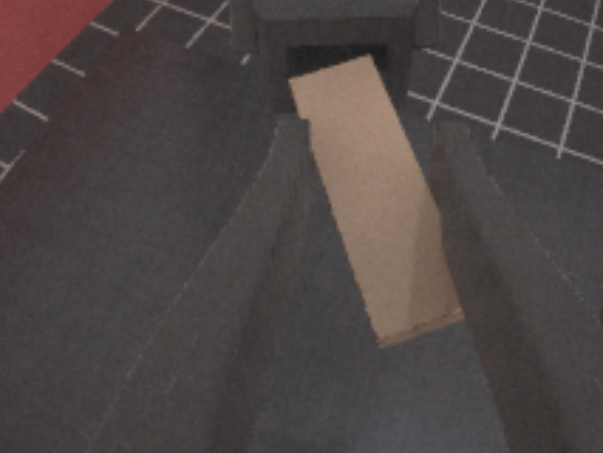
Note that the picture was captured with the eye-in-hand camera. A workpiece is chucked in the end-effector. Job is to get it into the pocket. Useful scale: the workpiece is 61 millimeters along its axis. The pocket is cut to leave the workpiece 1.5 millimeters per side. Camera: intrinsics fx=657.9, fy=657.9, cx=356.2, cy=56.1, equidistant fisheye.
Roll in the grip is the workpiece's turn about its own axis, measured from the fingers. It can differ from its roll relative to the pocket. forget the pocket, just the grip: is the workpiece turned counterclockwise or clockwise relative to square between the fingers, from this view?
counterclockwise
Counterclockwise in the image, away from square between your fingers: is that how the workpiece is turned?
Yes
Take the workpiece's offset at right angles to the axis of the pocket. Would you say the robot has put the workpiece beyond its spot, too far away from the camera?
Yes
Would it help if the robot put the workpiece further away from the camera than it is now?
No
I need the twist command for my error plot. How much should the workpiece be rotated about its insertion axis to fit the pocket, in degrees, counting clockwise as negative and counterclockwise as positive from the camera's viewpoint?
-6°
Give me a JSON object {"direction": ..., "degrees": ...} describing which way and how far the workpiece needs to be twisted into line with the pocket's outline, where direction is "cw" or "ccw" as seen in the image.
{"direction": "cw", "degrees": 6}
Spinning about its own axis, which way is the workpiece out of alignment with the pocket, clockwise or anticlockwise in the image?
It's out anticlockwise.
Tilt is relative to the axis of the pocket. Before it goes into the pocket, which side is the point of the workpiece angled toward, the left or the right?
It's angled toward the left.
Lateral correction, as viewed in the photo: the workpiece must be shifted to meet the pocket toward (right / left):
Right
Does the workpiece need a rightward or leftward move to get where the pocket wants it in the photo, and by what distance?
Rightward, 2 mm
